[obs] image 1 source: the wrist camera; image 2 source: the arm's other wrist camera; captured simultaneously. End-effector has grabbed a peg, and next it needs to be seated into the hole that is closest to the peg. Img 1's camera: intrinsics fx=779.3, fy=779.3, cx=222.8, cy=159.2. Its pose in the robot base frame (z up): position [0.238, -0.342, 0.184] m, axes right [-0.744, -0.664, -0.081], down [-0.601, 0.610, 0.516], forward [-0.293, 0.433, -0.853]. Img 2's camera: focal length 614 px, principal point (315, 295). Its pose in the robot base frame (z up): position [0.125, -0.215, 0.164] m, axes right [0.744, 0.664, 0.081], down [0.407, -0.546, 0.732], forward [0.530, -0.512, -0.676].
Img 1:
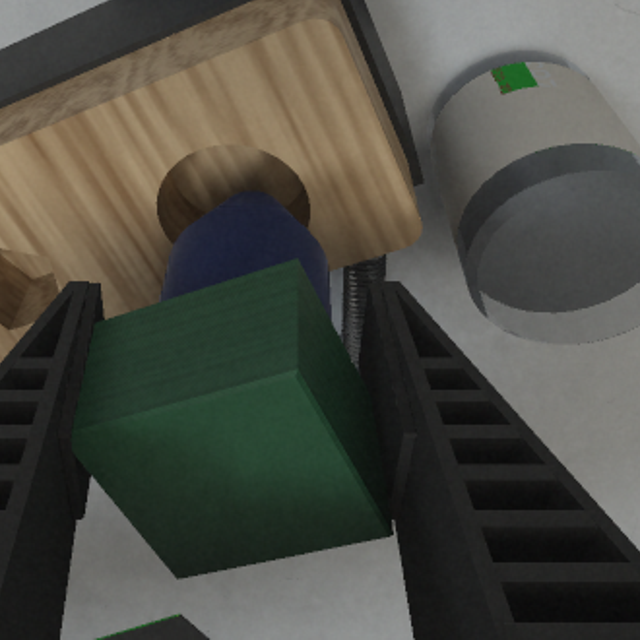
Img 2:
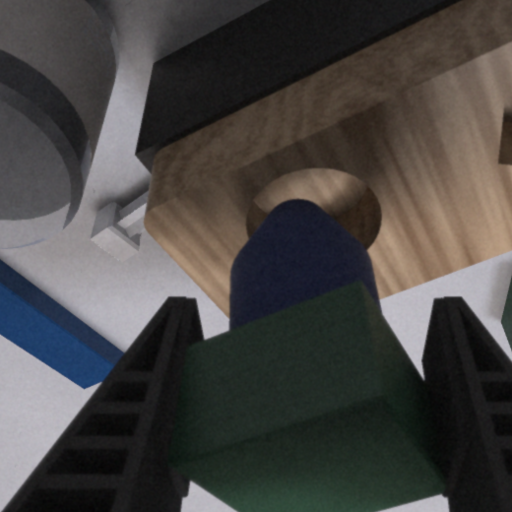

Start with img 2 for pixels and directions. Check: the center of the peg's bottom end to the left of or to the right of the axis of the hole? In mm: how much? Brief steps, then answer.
Tip at (296, 221), hole at (314, 224)
Gap along the axis ≈ 0.1 mm
Pushed straight in, it lands at (296, 221)
Its miss has a component of 17.2 px left
Scale that way ≈ 4.73 px/mm
Offset = 17.2 / 4.73 = 3.6 mm
Final answer: 3.6 mm left

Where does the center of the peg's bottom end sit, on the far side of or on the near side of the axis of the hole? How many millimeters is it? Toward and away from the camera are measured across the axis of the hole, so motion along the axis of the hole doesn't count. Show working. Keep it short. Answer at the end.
Img 2: tip at (296, 221), hole at (314, 224)
Img 1: tip at (252, 217), hole at (232, 211)
Let g be the gap along the axis, d the offset away from img 2's camera, and s the offset to the right in img 2
s ≈ -3.6 mm
In img 2 it looks -1.1 mm out along the axis: 0.66 g + 0.76 d + 0.02 s = -1.1
In img 1 it looks 0.8 mm out along the axis: 0.58 g - 0.81 d + 0.13 s = 0.8
Solving: g = 0.1 mm, d = -1.5 mm
Final answer: 1.5 mm to the near side
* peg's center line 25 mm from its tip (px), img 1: (245, 308)
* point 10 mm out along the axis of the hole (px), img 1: (229, 243)
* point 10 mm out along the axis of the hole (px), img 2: (318, 257)
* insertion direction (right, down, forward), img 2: [-0.08, -0.73, 0.68]
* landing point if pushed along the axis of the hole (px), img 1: (252, 217)
